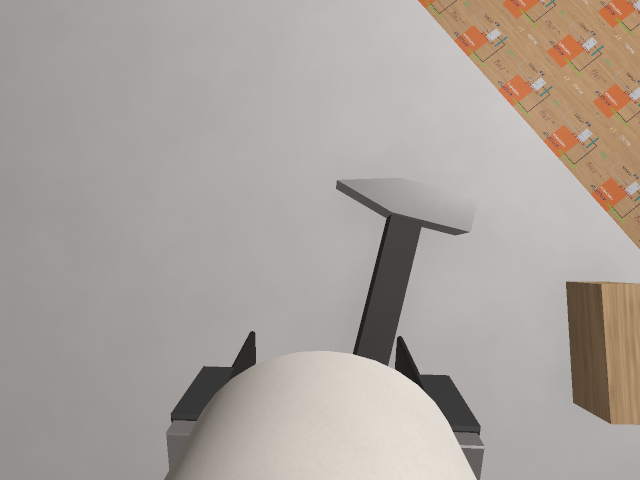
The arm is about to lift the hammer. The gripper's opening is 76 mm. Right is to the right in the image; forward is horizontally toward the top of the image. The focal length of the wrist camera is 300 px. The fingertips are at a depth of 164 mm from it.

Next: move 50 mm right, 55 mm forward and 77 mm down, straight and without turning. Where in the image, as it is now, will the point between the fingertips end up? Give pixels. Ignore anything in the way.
[387, 253]

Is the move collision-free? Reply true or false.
true

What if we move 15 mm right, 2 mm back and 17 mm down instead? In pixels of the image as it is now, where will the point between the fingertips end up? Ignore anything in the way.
[351, 345]

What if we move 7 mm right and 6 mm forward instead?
[337, 339]

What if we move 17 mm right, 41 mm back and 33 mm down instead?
[351, 401]

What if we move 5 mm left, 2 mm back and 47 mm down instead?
[318, 334]

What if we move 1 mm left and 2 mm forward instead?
[323, 346]

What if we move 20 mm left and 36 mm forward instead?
[289, 282]

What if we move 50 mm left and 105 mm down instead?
[270, 316]

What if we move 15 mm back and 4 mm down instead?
[325, 375]
